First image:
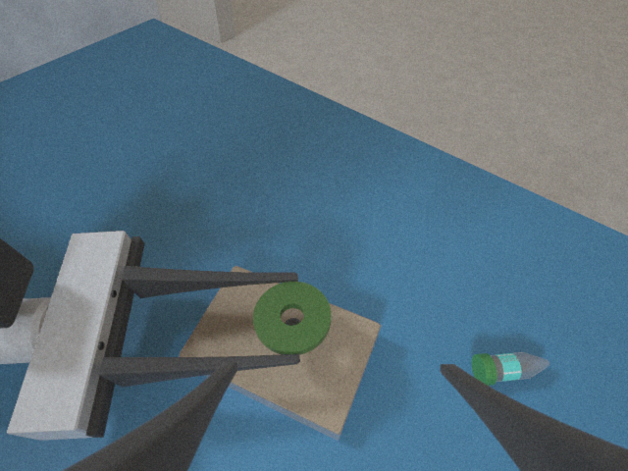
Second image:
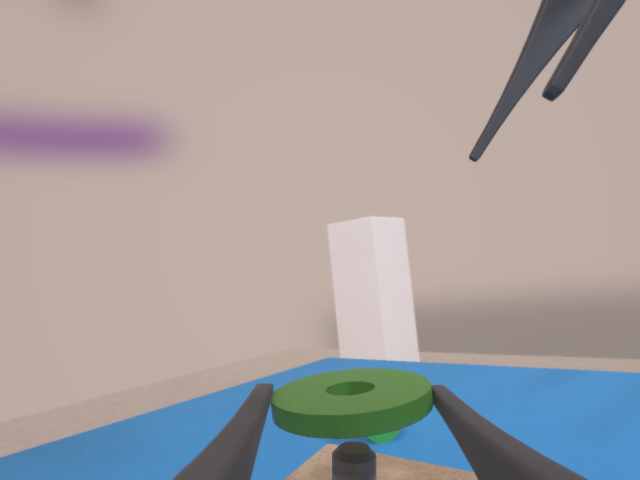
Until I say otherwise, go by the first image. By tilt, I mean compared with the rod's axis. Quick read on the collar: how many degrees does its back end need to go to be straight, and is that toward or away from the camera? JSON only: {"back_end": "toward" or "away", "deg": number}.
{"back_end": "toward", "deg": 5.5}

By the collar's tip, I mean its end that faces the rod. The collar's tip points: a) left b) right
a

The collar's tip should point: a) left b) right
b
